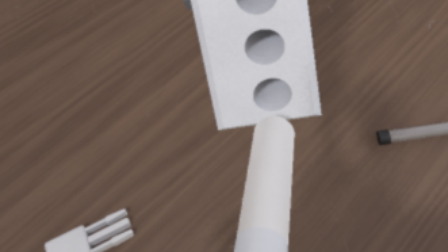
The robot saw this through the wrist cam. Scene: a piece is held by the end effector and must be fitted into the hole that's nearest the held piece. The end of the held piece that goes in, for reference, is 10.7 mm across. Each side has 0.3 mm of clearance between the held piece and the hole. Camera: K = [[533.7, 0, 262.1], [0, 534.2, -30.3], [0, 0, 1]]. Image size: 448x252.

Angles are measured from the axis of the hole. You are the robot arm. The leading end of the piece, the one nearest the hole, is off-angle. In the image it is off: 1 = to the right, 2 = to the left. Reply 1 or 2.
1

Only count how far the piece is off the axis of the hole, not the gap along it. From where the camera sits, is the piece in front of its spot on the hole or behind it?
behind

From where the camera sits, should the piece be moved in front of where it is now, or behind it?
in front

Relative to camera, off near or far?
Far
